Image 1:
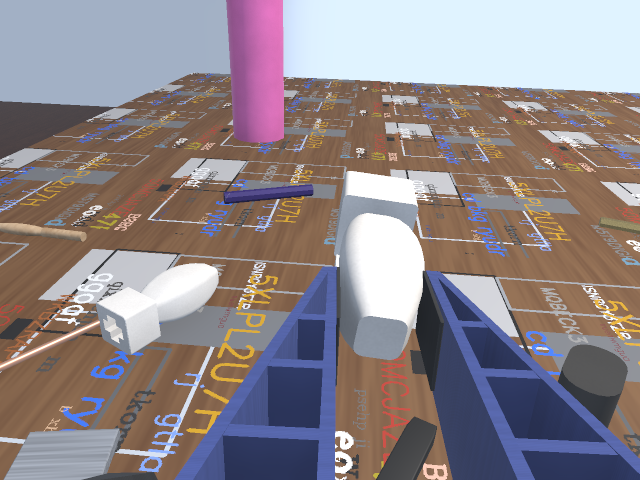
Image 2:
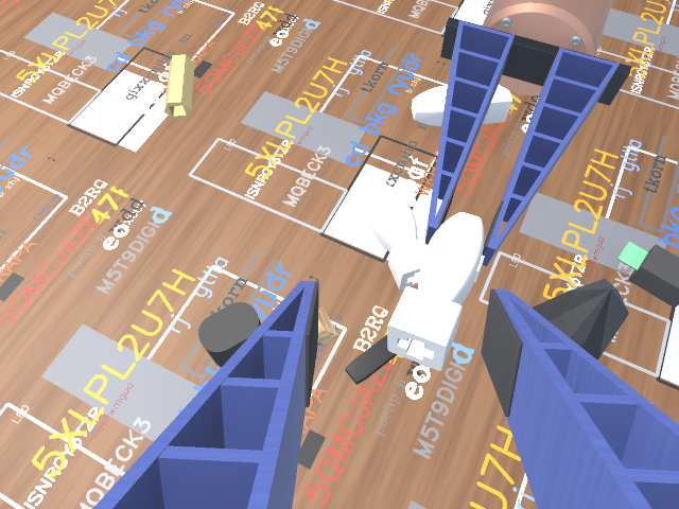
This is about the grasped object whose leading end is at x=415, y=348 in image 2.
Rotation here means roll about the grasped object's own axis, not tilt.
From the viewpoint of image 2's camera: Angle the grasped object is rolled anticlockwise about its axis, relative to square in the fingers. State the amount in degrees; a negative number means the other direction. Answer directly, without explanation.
6
